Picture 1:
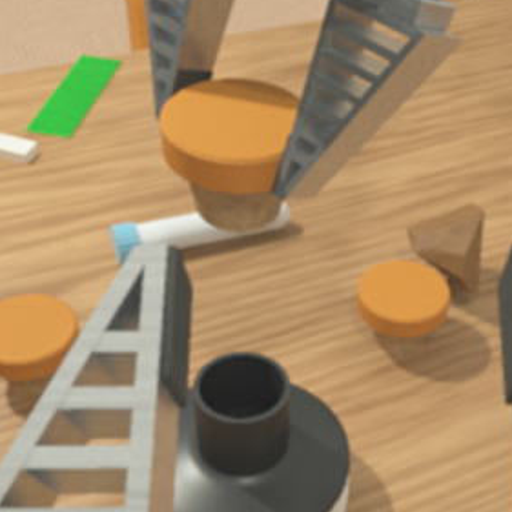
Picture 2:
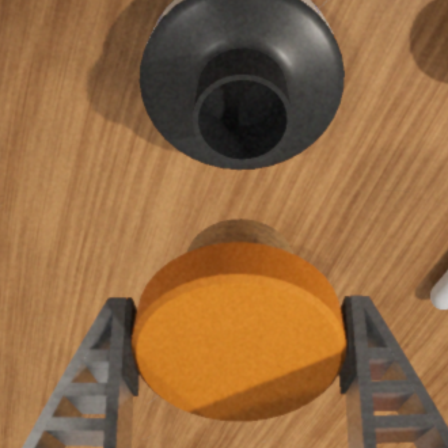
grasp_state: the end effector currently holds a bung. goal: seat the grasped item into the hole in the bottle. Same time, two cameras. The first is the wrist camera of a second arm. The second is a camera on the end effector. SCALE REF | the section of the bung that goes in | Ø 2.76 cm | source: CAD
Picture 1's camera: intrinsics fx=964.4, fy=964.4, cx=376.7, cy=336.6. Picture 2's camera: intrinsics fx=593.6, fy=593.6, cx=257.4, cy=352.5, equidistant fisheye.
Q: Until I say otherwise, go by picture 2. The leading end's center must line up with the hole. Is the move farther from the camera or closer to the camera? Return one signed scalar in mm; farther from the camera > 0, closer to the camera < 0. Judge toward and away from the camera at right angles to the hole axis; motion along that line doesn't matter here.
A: 0.2

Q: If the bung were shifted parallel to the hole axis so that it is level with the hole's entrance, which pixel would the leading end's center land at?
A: [239, 120]

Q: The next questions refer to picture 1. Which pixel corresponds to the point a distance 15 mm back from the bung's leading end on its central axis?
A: [238, 159]

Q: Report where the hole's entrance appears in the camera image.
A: [241, 385]

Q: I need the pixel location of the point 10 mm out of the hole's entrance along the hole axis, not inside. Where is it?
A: [241, 364]

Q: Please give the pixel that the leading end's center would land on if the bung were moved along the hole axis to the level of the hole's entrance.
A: [243, 388]

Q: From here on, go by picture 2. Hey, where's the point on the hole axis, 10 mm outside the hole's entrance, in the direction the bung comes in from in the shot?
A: [242, 134]

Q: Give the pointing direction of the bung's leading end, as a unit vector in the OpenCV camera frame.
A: [-0.01, -0.74, 0.68]

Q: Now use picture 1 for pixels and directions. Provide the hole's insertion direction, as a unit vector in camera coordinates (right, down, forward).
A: [-0.08, 0.71, 0.70]

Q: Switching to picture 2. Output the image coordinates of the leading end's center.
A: [239, 263]

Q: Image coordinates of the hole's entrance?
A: [242, 120]

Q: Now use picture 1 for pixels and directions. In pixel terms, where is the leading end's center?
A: [238, 205]

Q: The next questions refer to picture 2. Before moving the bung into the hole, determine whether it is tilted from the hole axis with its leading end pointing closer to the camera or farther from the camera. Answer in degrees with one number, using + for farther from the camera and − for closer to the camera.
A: -1
